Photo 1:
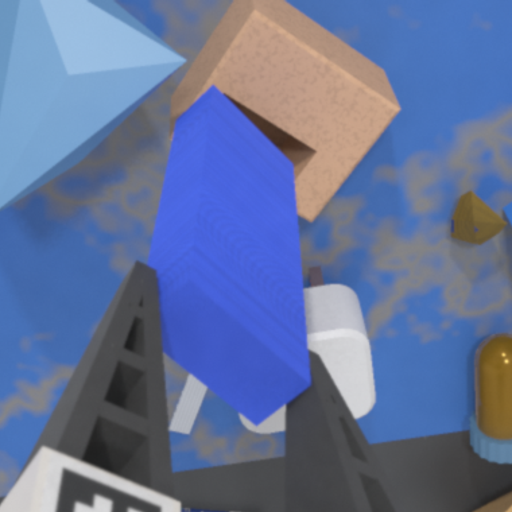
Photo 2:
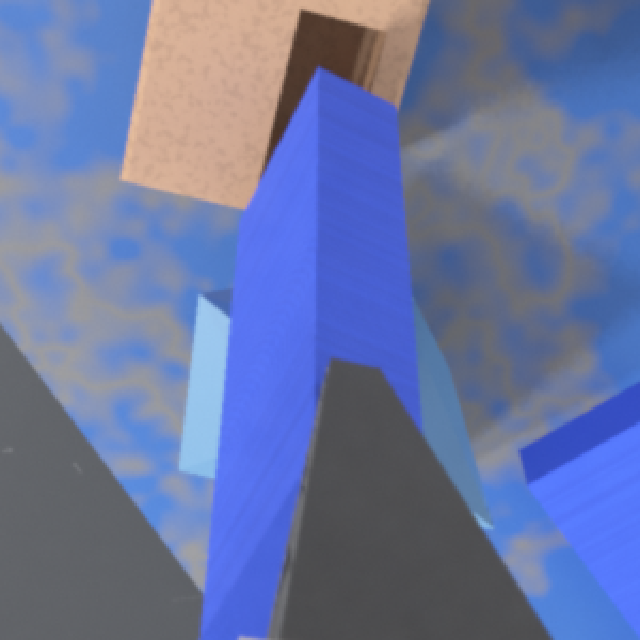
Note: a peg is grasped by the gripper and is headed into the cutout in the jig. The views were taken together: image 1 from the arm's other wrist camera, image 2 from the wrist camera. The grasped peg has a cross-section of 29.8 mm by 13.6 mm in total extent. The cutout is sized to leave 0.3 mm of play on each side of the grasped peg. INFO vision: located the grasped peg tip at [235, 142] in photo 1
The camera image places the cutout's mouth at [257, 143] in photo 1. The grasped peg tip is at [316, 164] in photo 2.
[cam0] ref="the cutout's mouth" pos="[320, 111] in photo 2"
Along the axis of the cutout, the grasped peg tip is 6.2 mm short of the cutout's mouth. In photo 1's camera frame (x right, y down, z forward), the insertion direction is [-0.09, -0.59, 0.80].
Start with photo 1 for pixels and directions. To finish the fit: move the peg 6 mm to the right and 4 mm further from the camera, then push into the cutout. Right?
No. Swing the peg's back end 3° to the right and 3° further from the camera, pivoting on its tip. Turn it 12° anticlockwise, as seen from its back end. Then make that move, and guide it straight in.
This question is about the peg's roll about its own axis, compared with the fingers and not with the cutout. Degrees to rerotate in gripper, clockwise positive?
-12°
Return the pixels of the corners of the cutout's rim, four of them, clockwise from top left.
[223, 92], [317, 151], [287, 190], [195, 134]
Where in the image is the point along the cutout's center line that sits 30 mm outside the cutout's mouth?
[263, 194]
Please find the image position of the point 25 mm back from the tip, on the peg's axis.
[233, 181]
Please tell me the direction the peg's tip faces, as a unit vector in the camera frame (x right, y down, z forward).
[-0.04, -0.55, 0.83]
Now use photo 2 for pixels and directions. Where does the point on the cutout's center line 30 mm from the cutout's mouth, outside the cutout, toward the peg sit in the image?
[325, 185]
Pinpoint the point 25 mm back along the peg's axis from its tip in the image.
[314, 240]
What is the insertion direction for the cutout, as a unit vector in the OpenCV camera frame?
[-0.09, -0.59, 0.80]
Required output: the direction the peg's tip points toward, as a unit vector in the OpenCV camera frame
[-0.06, -0.64, 0.76]
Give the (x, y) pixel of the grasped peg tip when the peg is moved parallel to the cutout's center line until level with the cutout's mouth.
[315, 150]
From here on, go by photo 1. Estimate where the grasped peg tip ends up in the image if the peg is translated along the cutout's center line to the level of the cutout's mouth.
[234, 132]
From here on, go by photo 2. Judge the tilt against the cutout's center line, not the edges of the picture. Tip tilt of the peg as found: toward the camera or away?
As found, the tip is tilted 4° toward the camera.
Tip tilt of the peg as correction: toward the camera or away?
As correction, the tip should be tilted 4° away from the camera.
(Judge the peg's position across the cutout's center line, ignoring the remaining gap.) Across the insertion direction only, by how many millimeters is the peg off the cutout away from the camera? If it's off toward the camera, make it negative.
+7 mm
